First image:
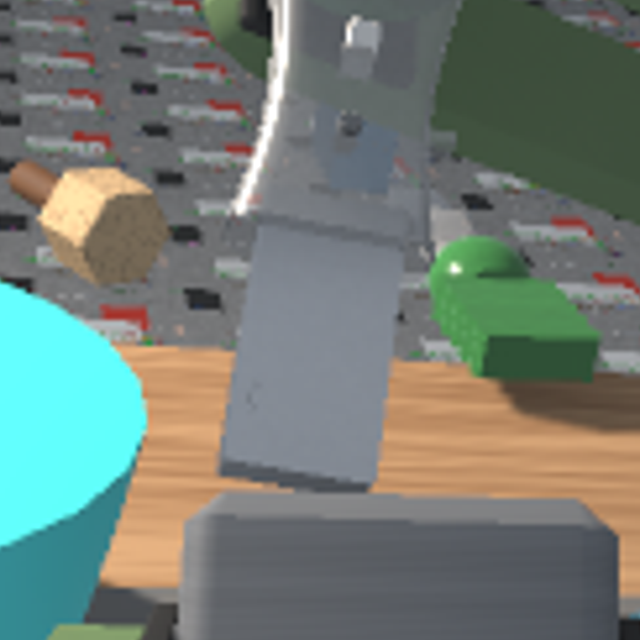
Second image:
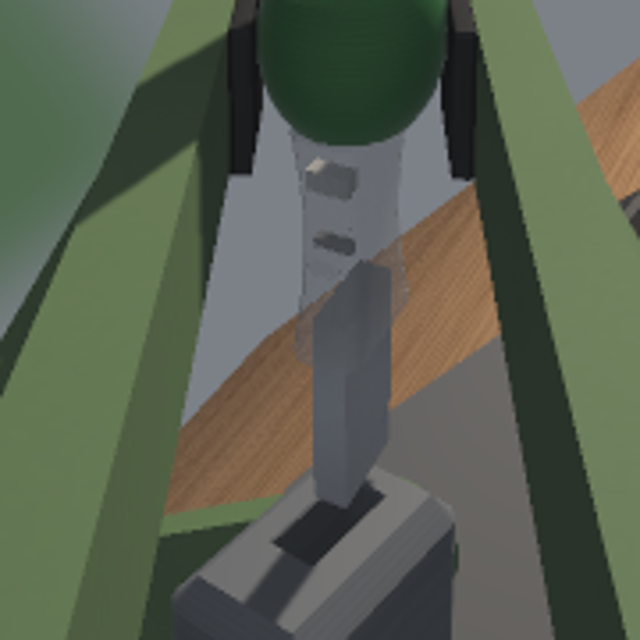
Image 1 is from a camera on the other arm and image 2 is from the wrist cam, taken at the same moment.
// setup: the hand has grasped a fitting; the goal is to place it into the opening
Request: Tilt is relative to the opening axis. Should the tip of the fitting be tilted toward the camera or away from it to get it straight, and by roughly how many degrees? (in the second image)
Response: Toward the camera, 6°
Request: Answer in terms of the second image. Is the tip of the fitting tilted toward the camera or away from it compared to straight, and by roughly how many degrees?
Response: Away from the camera, 6°
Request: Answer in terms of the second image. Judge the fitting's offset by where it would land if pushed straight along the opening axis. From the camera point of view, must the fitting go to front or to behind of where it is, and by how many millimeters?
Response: To front, 4 mm
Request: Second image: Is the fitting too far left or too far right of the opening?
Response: right
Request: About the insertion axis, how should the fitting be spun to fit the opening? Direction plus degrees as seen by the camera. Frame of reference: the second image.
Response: CW 10°
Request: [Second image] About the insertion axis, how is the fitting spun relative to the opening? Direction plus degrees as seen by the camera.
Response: CCW 10°
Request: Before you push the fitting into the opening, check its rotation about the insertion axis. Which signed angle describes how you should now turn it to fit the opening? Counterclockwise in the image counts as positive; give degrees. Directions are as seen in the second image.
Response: -10°
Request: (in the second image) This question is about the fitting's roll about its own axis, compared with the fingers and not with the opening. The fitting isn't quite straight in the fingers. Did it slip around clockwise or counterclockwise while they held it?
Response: It slipped around clockwise, 26 degrees.
